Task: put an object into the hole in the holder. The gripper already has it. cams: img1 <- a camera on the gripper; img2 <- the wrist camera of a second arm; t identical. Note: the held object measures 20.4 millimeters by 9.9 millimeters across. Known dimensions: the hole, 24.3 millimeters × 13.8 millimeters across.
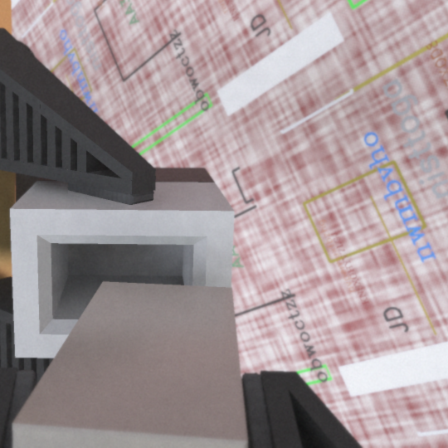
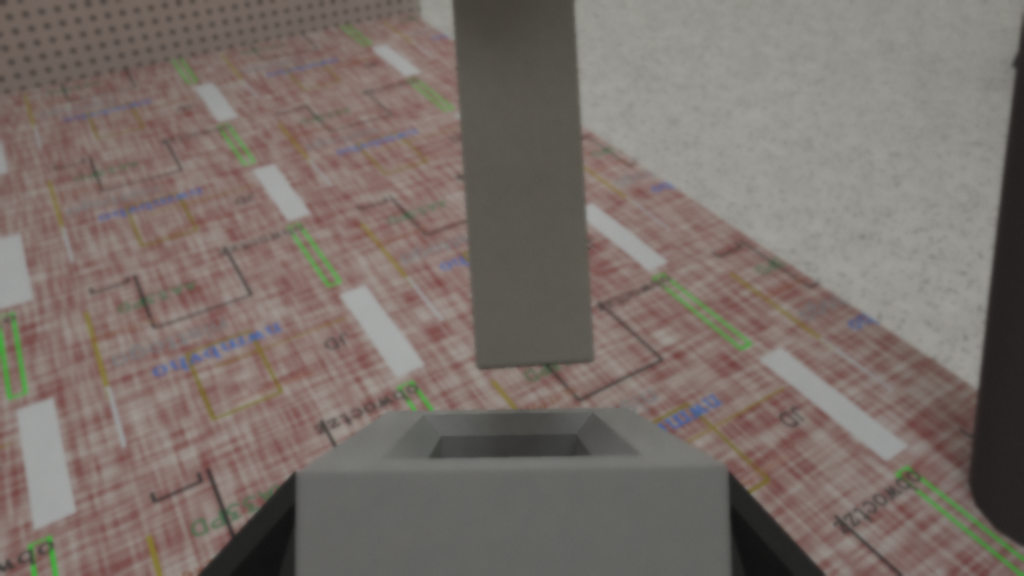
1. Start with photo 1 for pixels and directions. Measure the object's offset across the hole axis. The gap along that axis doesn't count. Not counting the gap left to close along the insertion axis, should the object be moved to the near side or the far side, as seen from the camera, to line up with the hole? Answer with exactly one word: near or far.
near
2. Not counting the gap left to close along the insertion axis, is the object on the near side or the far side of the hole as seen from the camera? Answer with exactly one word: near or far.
far
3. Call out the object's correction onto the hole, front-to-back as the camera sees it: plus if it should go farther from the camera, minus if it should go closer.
-2.3 mm
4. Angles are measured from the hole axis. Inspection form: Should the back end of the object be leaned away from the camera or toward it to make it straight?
The back end should be leaned 3° away from the camera.
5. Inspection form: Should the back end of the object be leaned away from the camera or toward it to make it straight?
The back end should be leaned 3° away from the camera.
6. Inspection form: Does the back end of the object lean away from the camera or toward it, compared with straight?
The back end leans 3° toward the camera.
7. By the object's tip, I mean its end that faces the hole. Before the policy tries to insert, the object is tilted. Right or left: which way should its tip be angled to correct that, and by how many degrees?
Left, 7 degrees
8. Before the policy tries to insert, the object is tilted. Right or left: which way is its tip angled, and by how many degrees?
Right, 7 degrees
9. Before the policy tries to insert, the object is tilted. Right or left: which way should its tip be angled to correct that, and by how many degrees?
Left, 7 degrees
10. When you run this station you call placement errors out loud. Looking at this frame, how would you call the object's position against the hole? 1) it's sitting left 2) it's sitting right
2
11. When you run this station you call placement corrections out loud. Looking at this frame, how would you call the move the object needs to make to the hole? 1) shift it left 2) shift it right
1
